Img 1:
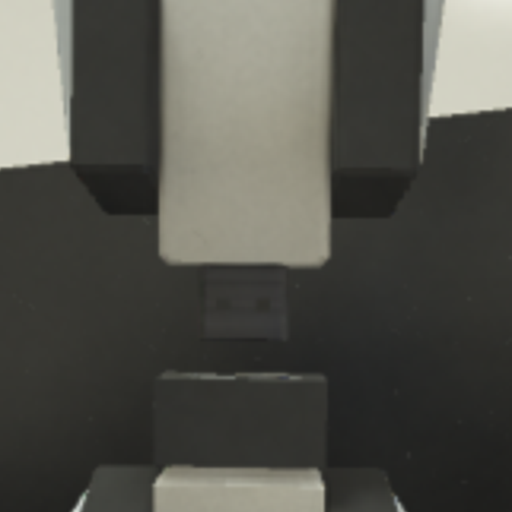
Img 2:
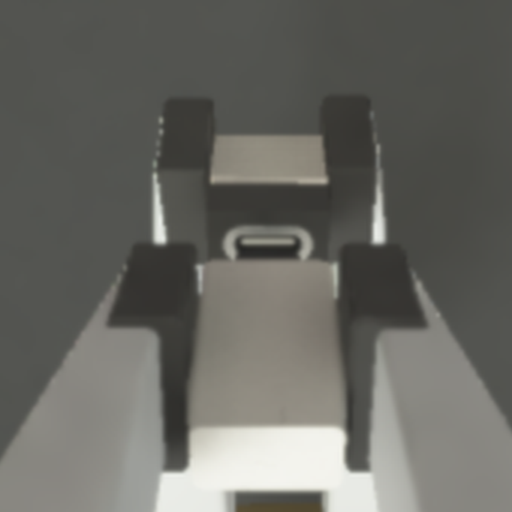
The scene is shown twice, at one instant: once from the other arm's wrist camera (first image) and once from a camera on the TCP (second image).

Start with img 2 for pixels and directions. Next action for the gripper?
It's lined up and straight, so guide it straight in.
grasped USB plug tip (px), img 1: (243, 340)
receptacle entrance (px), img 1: (242, 376)
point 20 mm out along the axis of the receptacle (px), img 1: (246, 155)
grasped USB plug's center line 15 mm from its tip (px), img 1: (245, 174)
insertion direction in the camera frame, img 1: [-0.02, 0.98, 0.17]
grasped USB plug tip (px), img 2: (268, 258)
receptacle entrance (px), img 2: (268, 244)
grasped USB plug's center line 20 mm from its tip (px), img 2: (267, 355)
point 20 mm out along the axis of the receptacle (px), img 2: (267, 336)
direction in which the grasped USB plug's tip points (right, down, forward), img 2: [-0.01, -0.54, 0.84]
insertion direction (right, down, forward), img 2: [-0.01, -0.54, 0.84]
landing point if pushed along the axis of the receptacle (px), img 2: (268, 244)
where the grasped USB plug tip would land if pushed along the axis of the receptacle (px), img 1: (242, 376)
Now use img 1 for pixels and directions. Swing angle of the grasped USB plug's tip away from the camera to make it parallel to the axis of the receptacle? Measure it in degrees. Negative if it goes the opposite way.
0.0
